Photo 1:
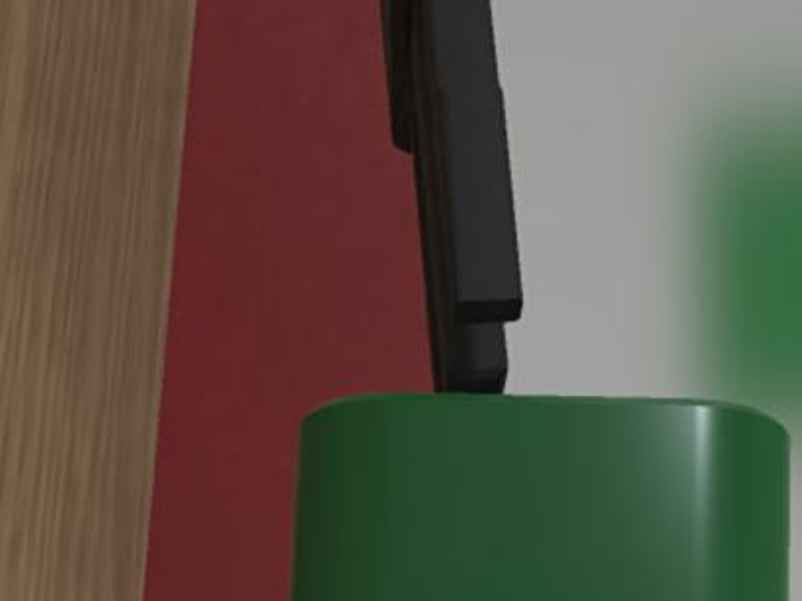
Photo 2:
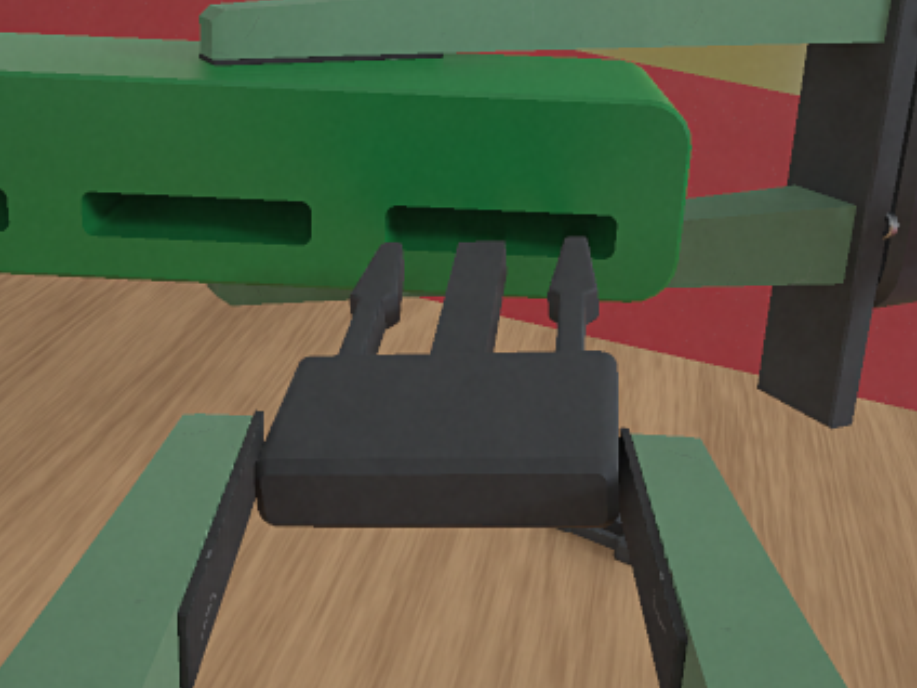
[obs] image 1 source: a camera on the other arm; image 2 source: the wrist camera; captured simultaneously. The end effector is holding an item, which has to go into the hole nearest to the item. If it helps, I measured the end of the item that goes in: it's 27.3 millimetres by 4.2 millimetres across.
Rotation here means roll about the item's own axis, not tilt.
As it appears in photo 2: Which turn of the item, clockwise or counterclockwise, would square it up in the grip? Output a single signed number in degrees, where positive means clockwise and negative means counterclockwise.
+7
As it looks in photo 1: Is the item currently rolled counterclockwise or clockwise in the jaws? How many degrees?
7° clockwise
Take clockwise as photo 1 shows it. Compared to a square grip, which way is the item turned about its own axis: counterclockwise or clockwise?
Clockwise
